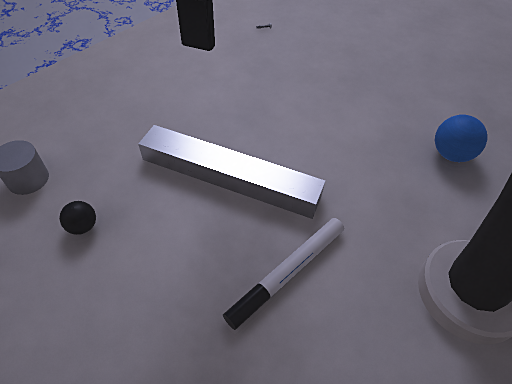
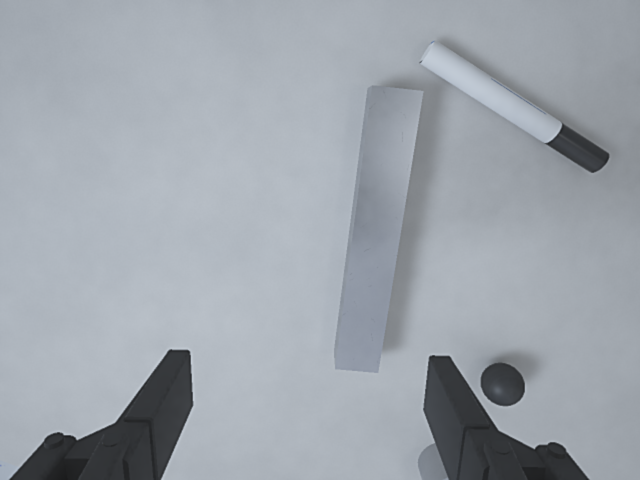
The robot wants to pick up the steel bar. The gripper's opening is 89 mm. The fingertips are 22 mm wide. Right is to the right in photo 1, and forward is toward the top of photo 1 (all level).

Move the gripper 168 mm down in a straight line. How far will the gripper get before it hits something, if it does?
About 135 mm
